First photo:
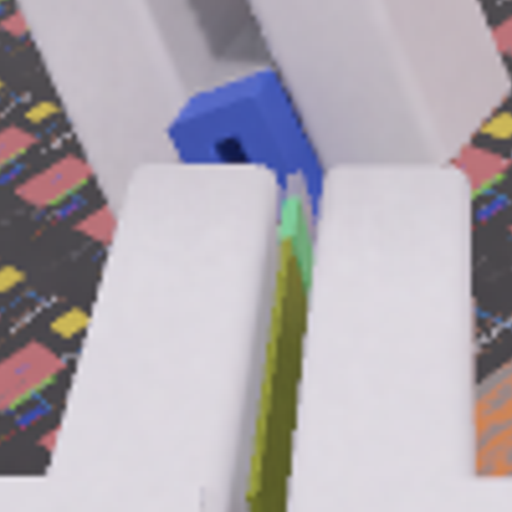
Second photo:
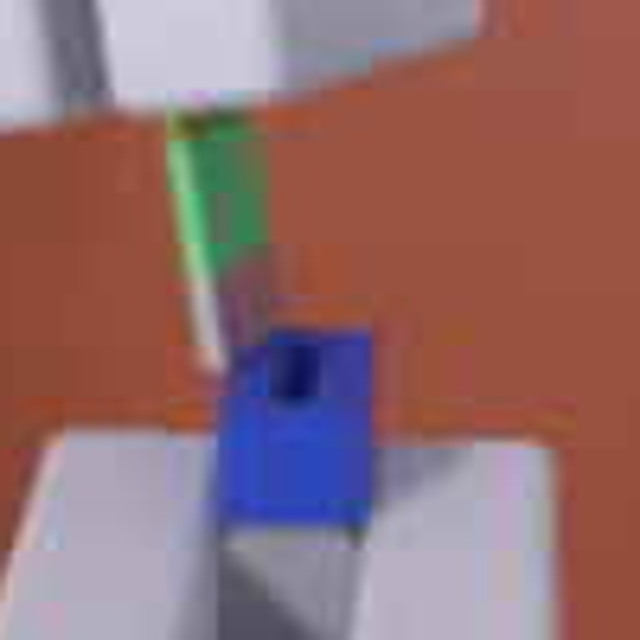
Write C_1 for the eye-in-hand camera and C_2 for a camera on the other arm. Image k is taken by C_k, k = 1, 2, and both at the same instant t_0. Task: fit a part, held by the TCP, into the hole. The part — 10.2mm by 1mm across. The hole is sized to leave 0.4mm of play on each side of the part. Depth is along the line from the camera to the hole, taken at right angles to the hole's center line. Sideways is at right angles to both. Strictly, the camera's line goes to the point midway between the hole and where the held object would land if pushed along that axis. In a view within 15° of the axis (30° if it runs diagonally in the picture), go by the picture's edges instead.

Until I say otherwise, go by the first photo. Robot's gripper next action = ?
Tilt the part's rear end 9.0° left and 5.5° farther from the camera, pivoting on its leading end. Twist it 12.0° counterclockwise, as seen from its rear end. Shift the part 3.7 mm left. Then guide it straight in.
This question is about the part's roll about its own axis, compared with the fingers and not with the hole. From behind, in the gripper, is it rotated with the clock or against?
against
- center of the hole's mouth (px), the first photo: (260, 218)
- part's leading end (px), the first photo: (313, 245)
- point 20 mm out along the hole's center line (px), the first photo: (174, 358)
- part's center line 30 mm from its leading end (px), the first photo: (287, 474)
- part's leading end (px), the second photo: (246, 344)
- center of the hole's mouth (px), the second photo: (300, 369)
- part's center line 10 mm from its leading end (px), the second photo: (210, 129)
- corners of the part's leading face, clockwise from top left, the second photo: (204, 368), (267, 324), (286, 322), (224, 366)
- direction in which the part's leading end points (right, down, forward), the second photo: [0.14, 0.96, 0.24]
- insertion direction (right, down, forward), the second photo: [-0.03, 0.95, 0.31]
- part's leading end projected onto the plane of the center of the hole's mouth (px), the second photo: (246, 353)
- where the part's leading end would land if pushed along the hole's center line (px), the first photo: (314, 242)
